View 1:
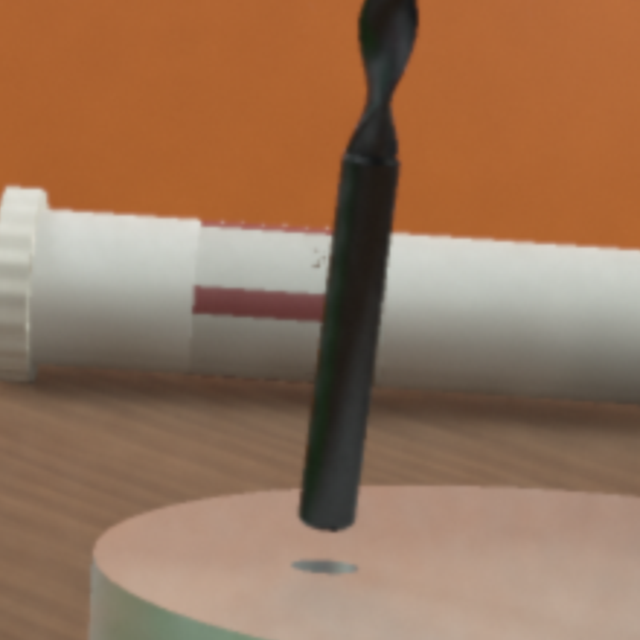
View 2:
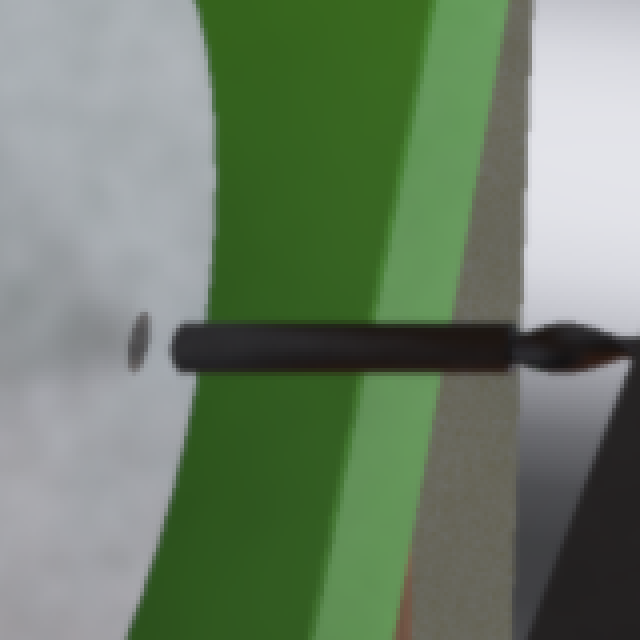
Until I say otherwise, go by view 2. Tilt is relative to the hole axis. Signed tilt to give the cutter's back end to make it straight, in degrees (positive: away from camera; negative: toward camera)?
+4°

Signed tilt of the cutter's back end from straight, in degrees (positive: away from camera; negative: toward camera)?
-4°

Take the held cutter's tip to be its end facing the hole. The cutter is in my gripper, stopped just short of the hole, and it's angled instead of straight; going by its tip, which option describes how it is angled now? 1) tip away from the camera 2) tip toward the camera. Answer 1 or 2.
1

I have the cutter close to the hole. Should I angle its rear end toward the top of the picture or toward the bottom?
Bottom

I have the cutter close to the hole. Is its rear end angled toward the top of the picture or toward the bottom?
Top

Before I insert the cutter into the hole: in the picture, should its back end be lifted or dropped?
Dropped
